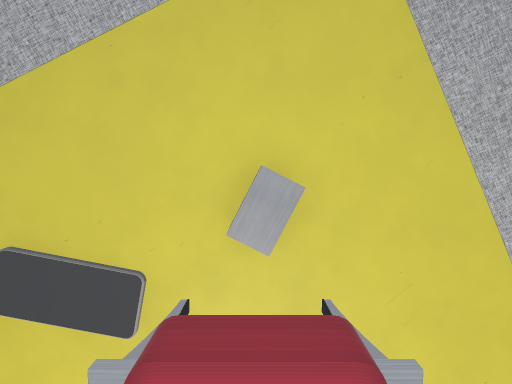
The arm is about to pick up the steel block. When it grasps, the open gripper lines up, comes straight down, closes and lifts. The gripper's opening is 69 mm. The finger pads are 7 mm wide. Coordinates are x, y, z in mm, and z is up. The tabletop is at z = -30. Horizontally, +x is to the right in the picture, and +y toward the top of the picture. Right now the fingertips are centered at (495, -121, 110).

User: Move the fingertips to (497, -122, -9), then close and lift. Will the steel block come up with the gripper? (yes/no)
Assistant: no

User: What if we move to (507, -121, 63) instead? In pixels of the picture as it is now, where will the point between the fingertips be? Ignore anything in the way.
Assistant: (273, 270)

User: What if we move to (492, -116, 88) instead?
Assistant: (250, 279)

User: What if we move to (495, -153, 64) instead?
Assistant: (255, 315)

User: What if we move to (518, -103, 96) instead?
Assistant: (297, 262)
